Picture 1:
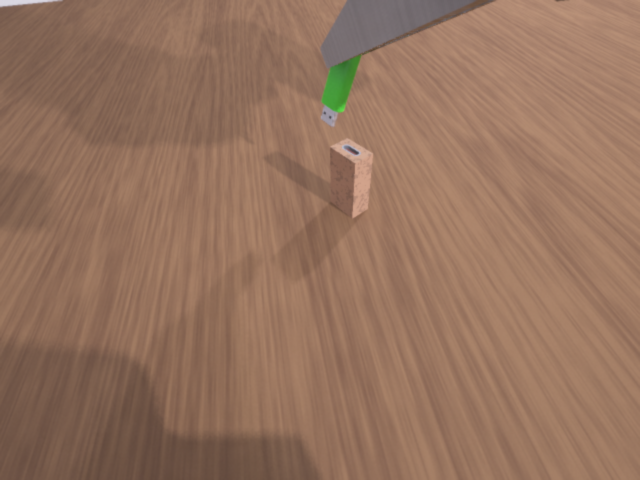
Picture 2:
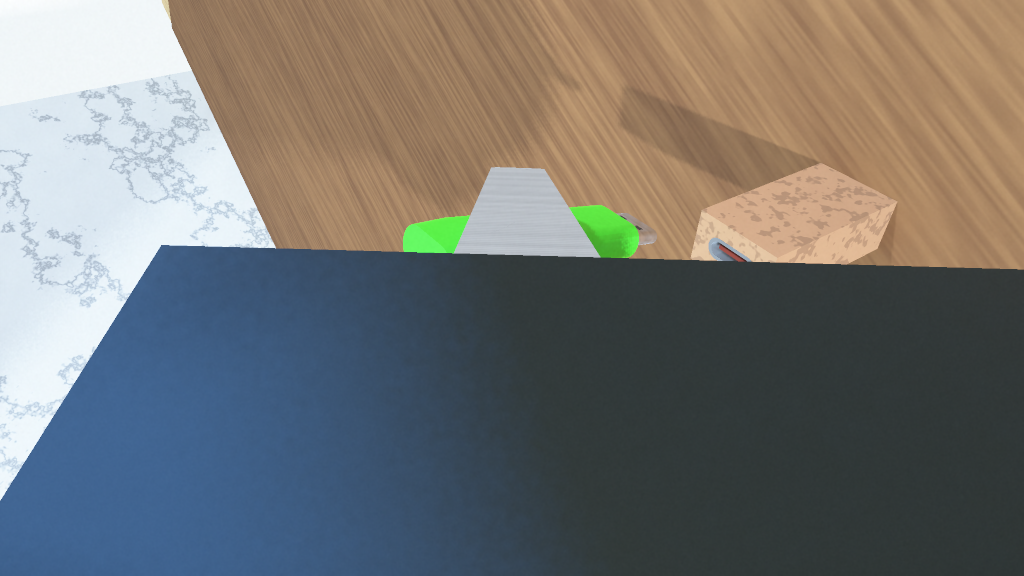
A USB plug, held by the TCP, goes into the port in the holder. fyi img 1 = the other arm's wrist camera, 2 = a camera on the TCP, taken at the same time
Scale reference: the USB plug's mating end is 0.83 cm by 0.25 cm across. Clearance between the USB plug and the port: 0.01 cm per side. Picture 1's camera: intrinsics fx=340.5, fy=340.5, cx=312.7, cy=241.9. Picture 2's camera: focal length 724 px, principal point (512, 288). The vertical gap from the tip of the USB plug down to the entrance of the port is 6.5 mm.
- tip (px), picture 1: (327, 122)
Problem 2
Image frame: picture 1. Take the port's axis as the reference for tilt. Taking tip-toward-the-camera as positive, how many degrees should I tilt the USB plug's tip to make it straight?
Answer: -7 degrees
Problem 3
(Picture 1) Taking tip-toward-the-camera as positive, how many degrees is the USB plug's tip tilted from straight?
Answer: 7 degrees
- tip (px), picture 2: (639, 227)
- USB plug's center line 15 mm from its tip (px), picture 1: (338, 86)
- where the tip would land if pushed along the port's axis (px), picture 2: (666, 217)
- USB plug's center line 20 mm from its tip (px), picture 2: (560, 237)
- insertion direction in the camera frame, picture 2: [0.83, -0.33, 0.46]
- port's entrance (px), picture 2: (730, 258)
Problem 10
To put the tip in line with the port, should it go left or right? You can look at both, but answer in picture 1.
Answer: right
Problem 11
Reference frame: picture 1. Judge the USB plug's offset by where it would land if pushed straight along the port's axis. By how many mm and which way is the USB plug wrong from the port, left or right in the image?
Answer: 10.1 mm left
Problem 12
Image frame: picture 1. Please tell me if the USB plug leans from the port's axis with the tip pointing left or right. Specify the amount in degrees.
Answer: 17° left
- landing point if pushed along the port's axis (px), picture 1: (327, 136)
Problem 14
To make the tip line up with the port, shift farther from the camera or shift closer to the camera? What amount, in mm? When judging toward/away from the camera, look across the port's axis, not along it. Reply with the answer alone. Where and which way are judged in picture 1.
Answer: 10.9 mm closer
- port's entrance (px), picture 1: (351, 150)
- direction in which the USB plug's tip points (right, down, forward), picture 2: [0.72, -0.13, 0.68]
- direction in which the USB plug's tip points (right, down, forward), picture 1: [-0.25, 0.71, 0.65]
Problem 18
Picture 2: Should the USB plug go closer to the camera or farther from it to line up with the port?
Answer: Closer
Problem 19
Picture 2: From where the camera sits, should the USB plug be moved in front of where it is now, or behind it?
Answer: in front
